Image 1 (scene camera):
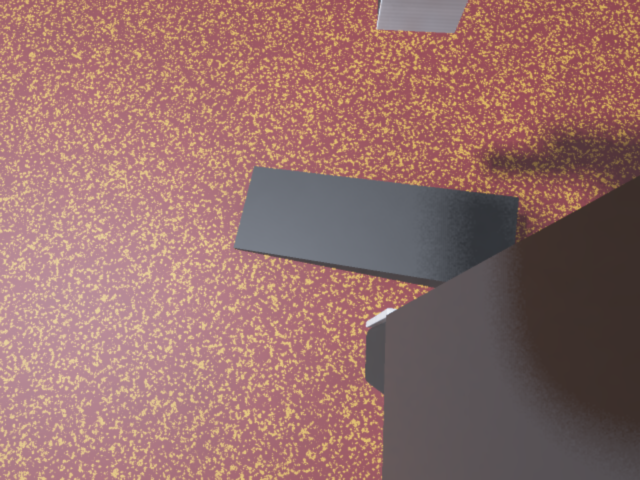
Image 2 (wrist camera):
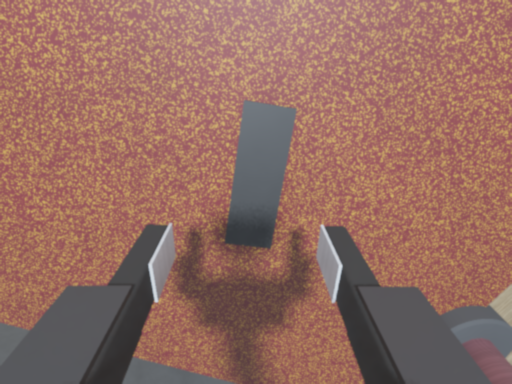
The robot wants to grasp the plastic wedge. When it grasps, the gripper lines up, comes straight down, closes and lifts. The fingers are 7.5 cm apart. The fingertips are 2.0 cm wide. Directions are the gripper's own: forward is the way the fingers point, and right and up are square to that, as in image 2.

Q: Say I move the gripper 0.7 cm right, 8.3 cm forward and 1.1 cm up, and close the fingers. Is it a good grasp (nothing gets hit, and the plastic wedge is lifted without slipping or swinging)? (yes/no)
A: yes
